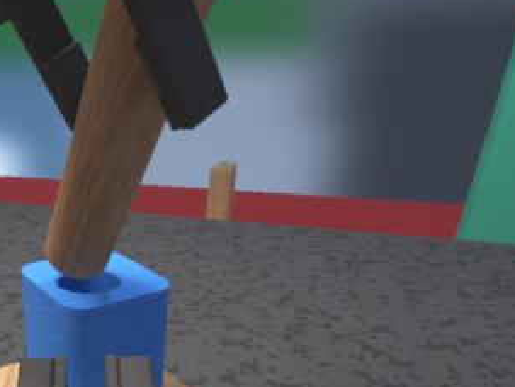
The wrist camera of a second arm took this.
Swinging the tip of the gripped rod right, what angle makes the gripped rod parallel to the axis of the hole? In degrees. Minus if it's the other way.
13
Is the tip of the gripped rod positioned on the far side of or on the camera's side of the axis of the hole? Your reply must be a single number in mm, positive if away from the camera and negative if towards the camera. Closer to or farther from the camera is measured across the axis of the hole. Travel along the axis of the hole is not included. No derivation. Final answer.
-2.9
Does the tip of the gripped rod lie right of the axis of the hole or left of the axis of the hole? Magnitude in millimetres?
5.2 mm left
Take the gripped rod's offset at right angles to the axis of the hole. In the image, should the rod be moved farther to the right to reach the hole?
Yes
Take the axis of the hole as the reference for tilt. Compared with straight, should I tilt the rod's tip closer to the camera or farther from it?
Closer to the camera.
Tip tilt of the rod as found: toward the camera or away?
As found, the tip is tilted 29° away from the camera.
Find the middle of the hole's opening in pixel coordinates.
[88, 279]
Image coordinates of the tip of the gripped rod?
[77, 253]
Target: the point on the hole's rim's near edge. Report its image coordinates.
[89, 292]
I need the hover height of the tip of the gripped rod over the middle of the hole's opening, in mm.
13.8
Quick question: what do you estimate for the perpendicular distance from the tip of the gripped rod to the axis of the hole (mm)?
5.9
